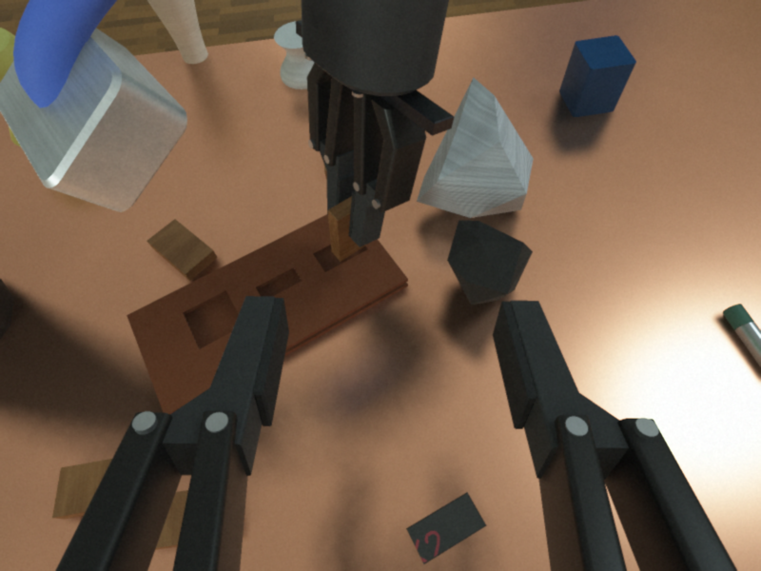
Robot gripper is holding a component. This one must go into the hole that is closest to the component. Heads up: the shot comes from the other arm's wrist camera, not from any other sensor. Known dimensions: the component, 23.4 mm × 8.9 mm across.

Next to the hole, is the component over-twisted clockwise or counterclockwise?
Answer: counterclockwise
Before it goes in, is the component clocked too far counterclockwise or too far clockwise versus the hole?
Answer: counterclockwise
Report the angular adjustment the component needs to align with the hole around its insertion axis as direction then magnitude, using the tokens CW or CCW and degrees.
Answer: CW 7
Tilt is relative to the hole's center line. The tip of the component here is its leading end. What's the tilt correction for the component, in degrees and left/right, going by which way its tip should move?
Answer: 4° right
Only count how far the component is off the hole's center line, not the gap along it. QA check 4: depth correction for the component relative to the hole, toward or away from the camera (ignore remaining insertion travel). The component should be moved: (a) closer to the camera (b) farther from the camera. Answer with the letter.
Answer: b
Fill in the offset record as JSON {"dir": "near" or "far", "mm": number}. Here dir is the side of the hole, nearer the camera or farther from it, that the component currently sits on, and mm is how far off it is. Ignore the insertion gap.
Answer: {"dir": "near", "mm": 3.9}
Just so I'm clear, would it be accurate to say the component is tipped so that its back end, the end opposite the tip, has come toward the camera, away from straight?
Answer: Yes
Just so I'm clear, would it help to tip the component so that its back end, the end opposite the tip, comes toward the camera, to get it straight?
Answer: No
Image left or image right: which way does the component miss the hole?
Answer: Image right
